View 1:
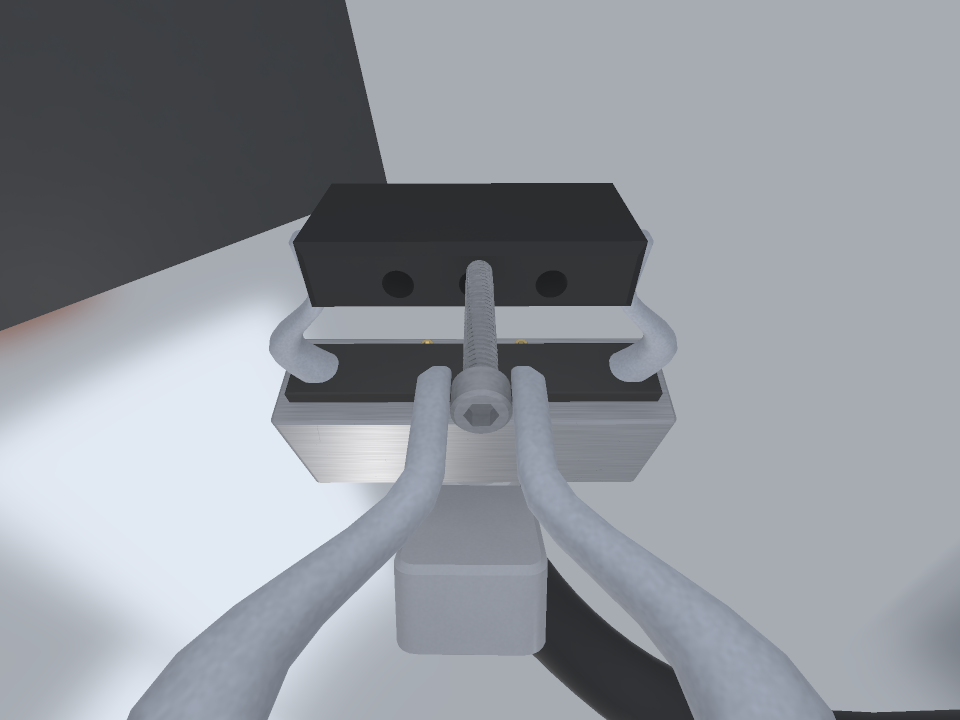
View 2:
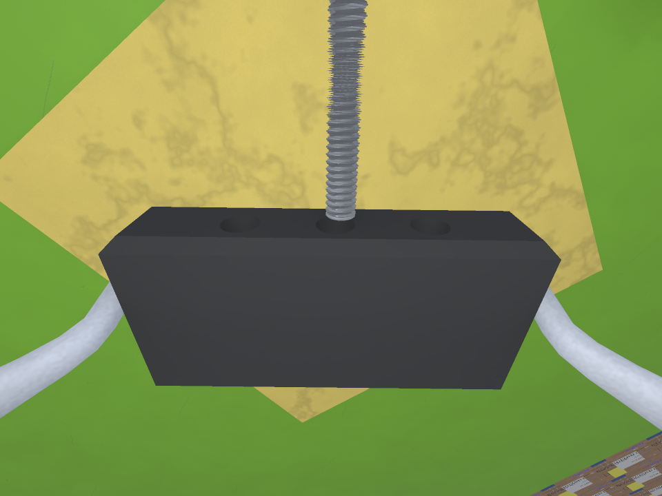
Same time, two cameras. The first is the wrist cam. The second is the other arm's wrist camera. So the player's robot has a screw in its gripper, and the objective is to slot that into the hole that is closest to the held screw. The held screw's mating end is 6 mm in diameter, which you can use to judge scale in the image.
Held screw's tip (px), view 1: [479, 271]
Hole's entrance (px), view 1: [474, 284]
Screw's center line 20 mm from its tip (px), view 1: [479, 321]
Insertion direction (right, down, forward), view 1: [0.00, -0.66, 0.75]
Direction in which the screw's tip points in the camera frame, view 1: [-0.01, -0.63, 0.78]
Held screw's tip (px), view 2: [340, 215]
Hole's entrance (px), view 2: [335, 224]
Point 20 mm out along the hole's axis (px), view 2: [337, 107]
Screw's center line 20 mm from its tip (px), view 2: [344, 102]
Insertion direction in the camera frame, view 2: [-0.01, 0.86, 0.51]
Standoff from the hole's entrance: 0.03 cm
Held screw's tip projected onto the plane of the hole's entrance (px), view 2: [340, 216]
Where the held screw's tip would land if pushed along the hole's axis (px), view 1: [479, 270]
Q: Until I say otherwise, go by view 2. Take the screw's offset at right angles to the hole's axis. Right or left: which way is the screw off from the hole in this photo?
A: It's off to the right.
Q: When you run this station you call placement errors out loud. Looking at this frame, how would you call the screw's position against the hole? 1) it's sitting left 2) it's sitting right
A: 2
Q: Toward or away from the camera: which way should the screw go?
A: Toward the camera
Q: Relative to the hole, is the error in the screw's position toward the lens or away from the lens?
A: Away from the lens
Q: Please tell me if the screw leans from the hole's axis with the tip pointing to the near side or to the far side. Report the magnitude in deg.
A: 2.2° to the near side
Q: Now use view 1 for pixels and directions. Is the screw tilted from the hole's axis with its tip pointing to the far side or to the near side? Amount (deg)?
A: 2.2° to the far side
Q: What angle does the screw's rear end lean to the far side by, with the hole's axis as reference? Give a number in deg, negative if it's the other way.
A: -2.2
